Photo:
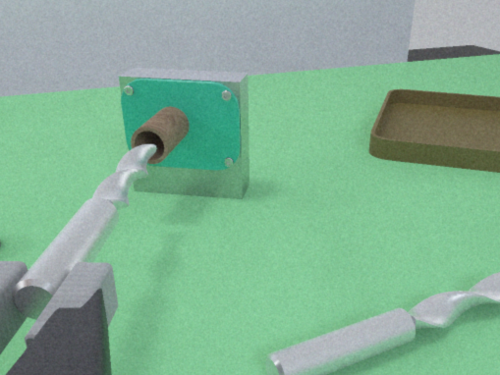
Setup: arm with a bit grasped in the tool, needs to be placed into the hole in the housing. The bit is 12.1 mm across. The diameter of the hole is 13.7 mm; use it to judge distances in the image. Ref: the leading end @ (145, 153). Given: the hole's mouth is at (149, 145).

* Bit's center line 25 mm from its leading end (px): (130, 173)
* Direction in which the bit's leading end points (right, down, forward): [0.00, -0.47, 0.88]

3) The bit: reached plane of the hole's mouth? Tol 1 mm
No
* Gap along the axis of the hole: 8 mm
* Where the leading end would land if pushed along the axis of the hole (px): (151, 147)

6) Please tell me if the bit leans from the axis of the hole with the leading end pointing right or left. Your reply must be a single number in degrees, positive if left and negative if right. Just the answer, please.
8

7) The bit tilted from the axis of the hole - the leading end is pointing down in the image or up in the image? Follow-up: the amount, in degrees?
2 degrees down
